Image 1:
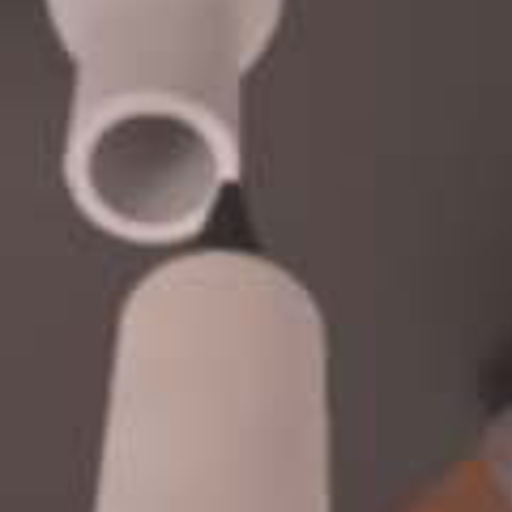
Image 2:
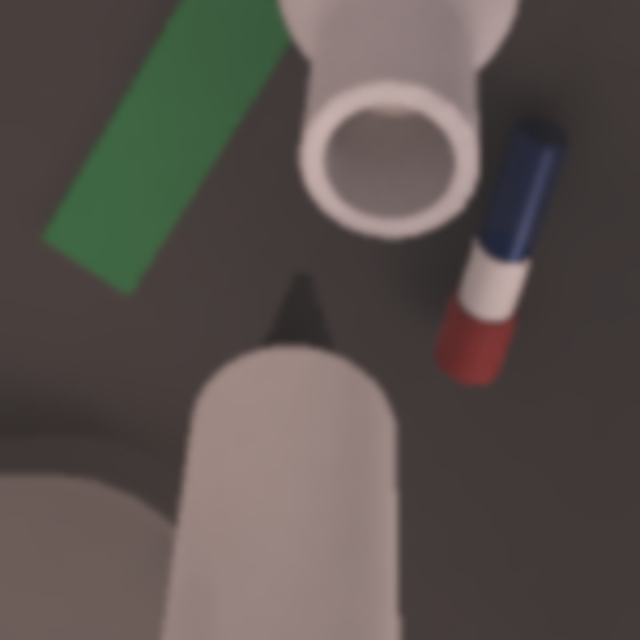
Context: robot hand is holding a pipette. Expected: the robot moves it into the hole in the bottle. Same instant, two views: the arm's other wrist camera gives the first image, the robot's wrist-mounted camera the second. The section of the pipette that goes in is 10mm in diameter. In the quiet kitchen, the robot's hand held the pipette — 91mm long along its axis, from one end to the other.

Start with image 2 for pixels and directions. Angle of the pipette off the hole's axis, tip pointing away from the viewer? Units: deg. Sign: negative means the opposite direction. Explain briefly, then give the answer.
If it were straight, the pipette would be seen about 35° from end-on
It's seen about 34° from end-on
Its back end leans 35 - 34 = 1° toward the viewer, so its tip points away from the viewer
Answer: +1
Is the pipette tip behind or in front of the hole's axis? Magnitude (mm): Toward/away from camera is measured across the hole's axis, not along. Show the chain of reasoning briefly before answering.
Image 2: tip at (302, 281), hole at (389, 162)
Image 1: tip at (229, 187), hole at (152, 169)
Let g be the gap along the axis, d the offset away from image 2's camera, and s the offset to the right in image 2
s ≈ -7.2 mm
In image 2 it looks 11.1 mm out along the axis: 0.52 g + 0.85 d + 0.03 s = 11.1
In image 1 it looks 1.1 mm out along the axis: 0.53 g - 0.85 d + 0.01 s = 1.1
Solving: g = 11.9 mm, d = 6.0 mm
Answer: Behind, 6.0 mm
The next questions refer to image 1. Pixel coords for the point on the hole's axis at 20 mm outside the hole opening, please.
(144, 293)
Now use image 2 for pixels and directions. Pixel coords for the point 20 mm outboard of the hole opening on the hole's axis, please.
(383, 284)
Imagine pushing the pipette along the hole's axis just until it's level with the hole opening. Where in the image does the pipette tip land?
(310, 209)
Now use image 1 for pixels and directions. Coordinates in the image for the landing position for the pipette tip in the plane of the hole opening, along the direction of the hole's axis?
(229, 119)
